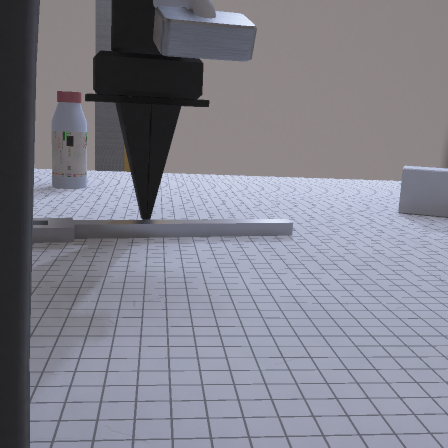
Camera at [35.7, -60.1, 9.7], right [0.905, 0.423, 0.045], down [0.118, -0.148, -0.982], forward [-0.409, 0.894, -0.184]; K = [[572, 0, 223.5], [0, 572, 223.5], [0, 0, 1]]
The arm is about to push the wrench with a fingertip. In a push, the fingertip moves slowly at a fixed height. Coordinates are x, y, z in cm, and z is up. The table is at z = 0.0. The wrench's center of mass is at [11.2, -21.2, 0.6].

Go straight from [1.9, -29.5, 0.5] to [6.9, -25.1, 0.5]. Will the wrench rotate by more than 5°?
No
